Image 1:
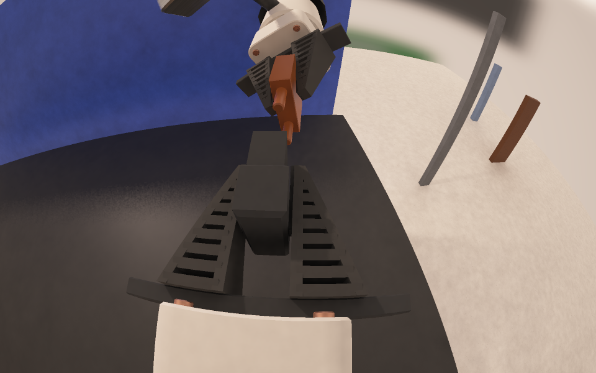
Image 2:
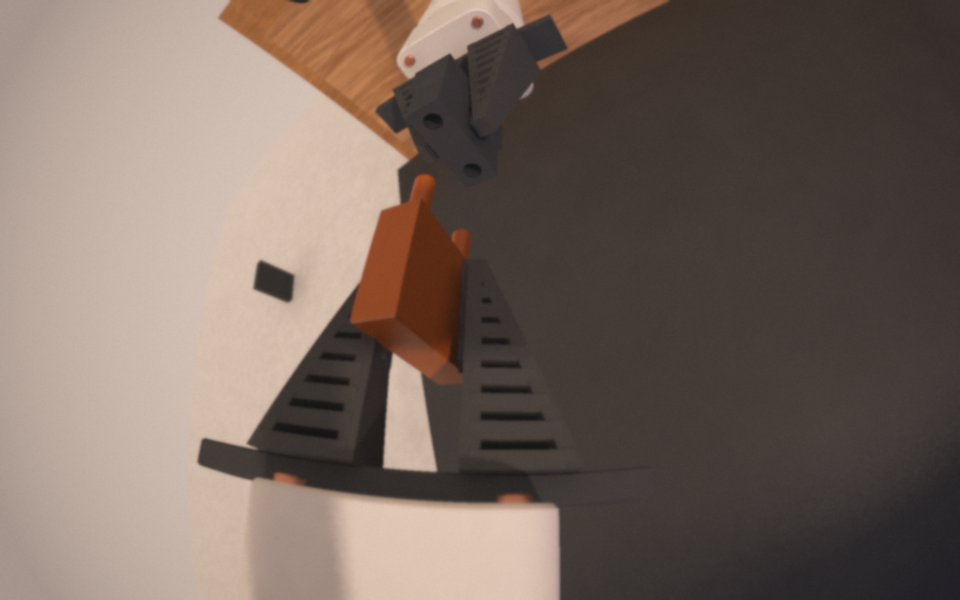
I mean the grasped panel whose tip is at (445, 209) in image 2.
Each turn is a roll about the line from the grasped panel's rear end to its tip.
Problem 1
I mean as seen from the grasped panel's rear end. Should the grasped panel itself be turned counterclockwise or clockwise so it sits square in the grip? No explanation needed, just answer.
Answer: clockwise
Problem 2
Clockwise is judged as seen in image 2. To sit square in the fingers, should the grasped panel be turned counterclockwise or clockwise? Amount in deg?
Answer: clockwise, 25°
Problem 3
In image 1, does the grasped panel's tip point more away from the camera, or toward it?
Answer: toward
